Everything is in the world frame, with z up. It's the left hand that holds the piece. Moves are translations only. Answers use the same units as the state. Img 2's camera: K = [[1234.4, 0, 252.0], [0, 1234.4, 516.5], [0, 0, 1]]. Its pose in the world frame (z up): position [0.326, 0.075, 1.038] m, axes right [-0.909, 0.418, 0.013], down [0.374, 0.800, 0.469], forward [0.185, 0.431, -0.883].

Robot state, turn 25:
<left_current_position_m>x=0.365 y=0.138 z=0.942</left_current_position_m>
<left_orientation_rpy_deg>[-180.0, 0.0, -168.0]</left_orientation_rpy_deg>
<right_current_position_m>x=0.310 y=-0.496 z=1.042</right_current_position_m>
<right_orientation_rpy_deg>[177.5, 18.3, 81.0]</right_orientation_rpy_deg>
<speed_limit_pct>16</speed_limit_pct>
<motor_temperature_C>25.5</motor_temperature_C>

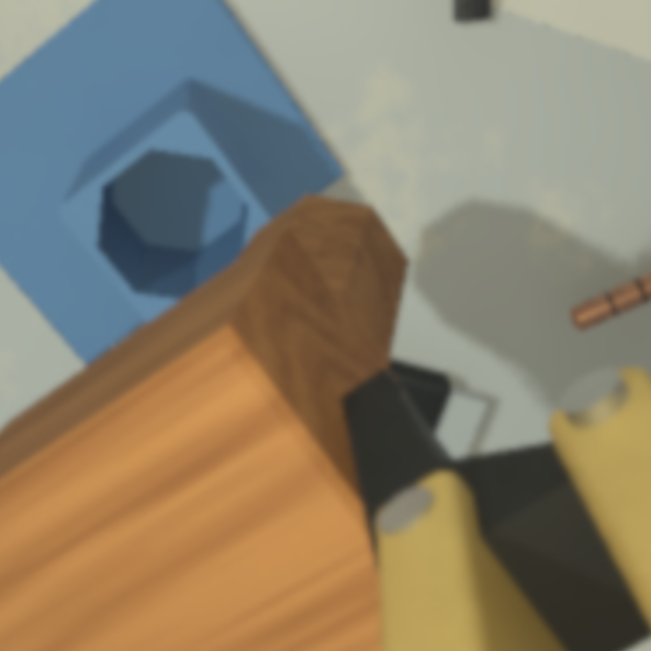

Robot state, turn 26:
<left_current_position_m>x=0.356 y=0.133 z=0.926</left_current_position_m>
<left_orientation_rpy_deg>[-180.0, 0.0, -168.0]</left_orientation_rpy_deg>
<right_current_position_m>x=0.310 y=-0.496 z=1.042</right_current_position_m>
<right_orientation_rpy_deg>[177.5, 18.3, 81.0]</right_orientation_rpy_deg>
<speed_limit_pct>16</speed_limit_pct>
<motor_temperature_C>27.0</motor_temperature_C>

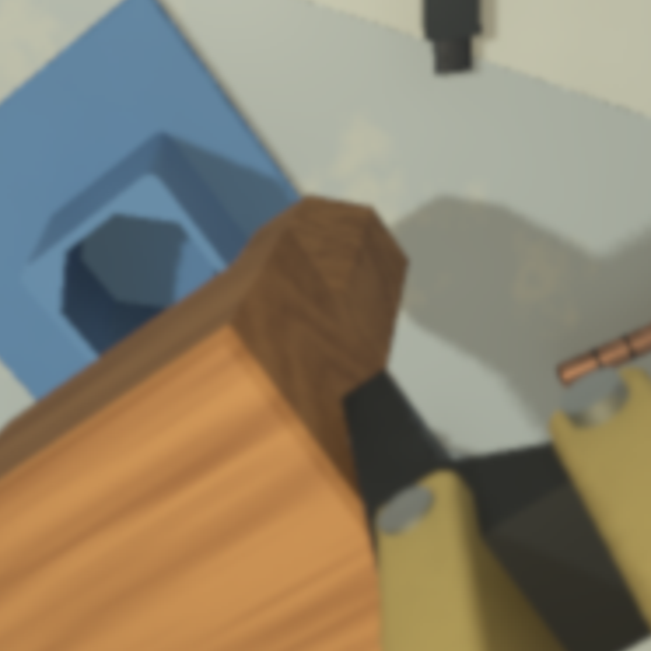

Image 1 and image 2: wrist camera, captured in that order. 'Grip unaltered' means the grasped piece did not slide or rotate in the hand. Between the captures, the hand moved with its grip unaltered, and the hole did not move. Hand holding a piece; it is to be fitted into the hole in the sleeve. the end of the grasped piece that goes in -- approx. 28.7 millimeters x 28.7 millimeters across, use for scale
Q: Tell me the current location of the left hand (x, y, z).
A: x=0.356 y=0.133 z=0.926

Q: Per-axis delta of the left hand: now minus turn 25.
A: x=-0.009 y=-0.005 z=-0.016

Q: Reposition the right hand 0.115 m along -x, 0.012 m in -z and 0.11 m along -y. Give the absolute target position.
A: x=0.195 y=-0.606 z=1.030
